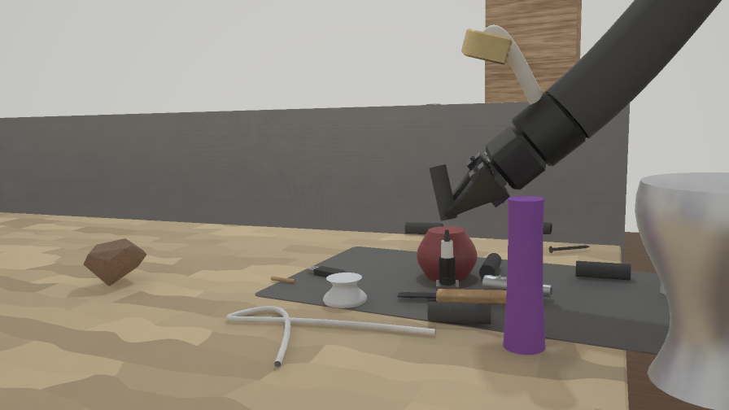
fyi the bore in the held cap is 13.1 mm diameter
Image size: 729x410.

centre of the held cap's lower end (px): x=449, y=219
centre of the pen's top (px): x=446, y=230
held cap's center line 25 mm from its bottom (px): x=443, y=194
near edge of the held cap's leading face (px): x=448, y=219
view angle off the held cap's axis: 86 deg
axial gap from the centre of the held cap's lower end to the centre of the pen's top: 11.5 mm
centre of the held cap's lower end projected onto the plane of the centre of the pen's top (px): x=449, y=230
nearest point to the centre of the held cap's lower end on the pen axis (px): x=446, y=219

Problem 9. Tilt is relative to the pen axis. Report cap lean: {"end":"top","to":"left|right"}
{"end":"top","to":"left"}

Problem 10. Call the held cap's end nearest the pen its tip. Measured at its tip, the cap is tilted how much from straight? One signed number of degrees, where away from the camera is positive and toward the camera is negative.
-7°

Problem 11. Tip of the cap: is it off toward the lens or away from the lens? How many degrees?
Toward the lens, 7°

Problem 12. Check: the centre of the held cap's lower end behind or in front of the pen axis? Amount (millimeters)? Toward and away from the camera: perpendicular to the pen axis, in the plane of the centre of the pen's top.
Unclear from this view: probably between 15.0 mm in front and 5.0 mm behind. I'd look again from closer, or from another side.

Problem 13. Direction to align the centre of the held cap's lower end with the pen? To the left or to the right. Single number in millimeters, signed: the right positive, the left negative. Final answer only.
-2.4

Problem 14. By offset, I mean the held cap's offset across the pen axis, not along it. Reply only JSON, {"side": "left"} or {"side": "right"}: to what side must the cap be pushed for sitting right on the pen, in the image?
{"side": "left"}
